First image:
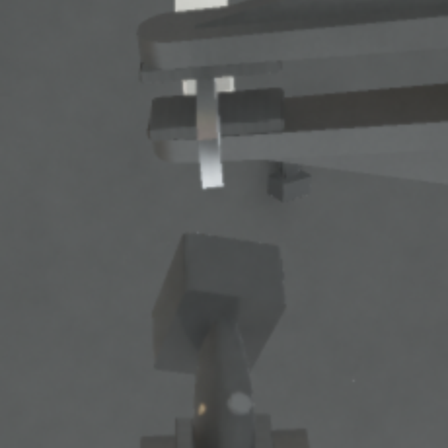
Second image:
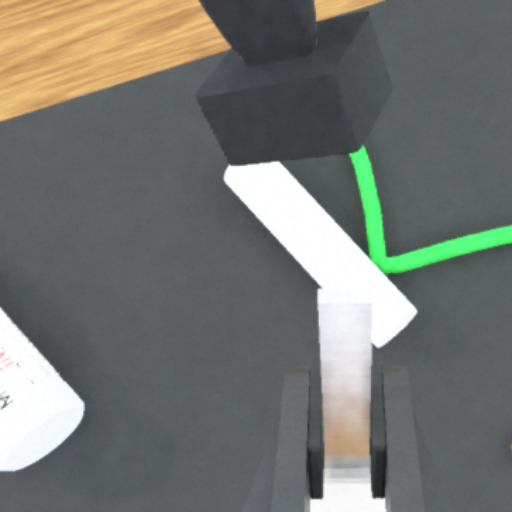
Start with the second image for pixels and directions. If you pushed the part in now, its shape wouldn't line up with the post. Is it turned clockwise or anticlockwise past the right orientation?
It's turned clockwise past it.
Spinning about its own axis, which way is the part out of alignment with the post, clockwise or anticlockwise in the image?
It's out clockwise.
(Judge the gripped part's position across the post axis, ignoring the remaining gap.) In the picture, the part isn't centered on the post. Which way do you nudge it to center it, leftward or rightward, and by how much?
Rightward, 3.2 mm
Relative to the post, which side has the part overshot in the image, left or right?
Left
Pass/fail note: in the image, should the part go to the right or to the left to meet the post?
To the right
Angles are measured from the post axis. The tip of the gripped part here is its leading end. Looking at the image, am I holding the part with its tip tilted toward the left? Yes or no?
No
